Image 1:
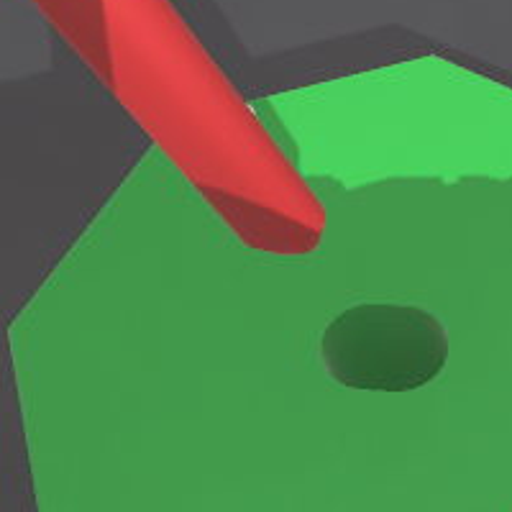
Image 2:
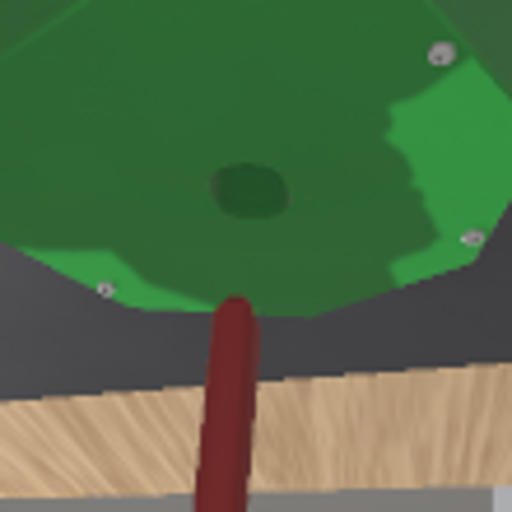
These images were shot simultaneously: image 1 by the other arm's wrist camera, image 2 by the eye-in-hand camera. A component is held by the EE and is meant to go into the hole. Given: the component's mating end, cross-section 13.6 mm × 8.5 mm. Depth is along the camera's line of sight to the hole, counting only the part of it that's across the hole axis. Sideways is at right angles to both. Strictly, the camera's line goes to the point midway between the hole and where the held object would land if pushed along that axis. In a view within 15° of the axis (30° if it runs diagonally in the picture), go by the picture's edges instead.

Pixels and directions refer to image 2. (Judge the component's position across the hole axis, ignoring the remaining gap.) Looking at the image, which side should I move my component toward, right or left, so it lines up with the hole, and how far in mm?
Right, 1.8 mm
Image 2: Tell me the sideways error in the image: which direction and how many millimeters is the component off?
Left, 1.8 mm
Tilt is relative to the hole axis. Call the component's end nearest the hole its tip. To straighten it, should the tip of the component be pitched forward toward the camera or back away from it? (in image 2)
The tip should be pitched forward toward the camera.
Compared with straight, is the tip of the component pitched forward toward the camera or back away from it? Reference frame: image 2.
The tip is pitched back away from the camera.
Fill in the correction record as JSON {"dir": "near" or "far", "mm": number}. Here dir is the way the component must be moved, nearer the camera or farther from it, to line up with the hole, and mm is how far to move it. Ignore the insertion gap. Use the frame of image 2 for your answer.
{"dir": "far", "mm": 6.3}
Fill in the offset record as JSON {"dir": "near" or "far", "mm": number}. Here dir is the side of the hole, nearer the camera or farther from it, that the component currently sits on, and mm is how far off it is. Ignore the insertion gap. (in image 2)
{"dir": "near", "mm": 6.3}
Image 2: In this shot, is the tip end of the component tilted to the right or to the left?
It's tilted to the right.
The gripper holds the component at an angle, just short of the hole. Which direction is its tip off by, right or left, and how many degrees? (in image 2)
Right, 3 degrees
